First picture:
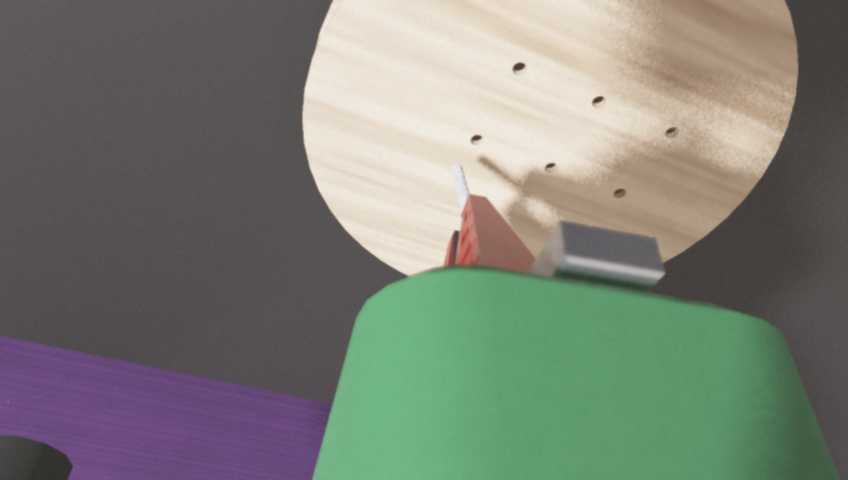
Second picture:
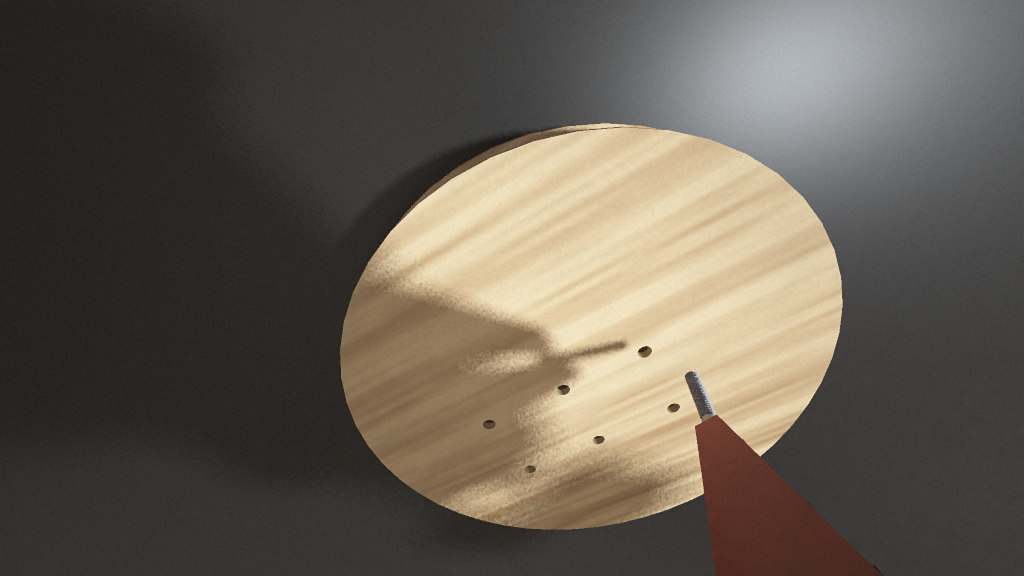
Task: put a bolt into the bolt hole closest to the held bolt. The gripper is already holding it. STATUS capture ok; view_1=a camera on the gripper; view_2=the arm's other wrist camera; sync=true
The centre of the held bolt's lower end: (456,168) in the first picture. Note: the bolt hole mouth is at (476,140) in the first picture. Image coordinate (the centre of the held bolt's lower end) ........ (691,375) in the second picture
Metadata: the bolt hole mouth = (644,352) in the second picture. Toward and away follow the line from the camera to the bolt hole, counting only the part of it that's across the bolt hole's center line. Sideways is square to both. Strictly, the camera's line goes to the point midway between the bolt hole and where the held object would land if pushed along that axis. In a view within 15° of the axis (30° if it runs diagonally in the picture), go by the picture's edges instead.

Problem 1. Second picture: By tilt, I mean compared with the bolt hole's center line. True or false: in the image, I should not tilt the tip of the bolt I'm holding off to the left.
False
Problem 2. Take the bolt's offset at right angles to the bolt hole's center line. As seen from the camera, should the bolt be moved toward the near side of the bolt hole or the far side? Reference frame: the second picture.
far
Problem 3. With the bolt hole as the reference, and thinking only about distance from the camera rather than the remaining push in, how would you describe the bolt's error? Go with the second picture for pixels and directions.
Closer to the camera than the target
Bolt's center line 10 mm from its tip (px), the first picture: (464,196)
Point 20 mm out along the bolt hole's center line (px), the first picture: (480,188)
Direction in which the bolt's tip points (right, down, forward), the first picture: [-0.15, -0.75, 0.64]
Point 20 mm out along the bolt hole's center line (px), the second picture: (680,412)
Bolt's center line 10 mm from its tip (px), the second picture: (707,413)
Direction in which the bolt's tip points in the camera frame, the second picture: [0.10, -0.55, 0.83]
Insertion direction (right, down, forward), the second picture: [-0.06, -0.48, 0.88]
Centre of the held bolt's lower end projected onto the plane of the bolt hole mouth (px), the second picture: (664,338)
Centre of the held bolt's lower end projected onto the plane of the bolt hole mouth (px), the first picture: (455,136)
